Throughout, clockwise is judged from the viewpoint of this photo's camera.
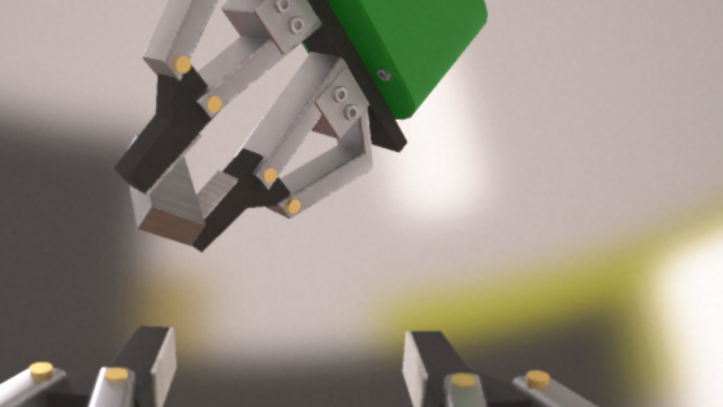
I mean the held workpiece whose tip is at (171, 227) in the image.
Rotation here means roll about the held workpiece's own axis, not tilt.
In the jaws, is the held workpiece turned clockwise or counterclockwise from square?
Counterclockwise

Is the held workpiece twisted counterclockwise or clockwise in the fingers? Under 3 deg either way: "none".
Counterclockwise
